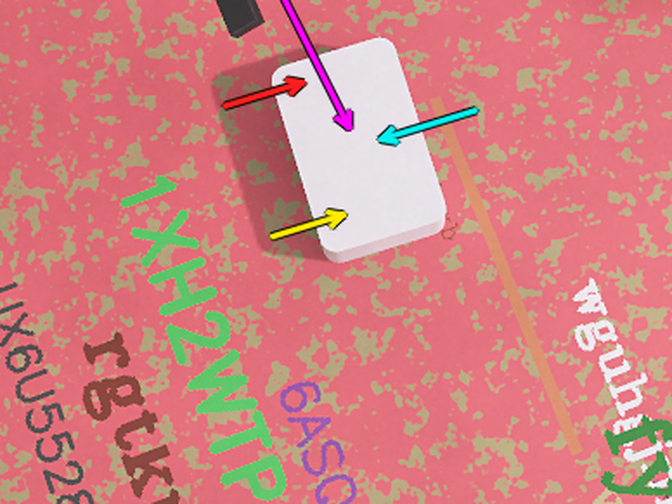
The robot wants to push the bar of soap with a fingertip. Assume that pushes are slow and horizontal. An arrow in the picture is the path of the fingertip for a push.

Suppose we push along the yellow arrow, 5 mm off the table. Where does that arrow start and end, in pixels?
From (272, 236) to (343, 214)

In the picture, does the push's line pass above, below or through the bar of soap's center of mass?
Below it

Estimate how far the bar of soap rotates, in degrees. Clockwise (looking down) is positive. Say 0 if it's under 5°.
-18
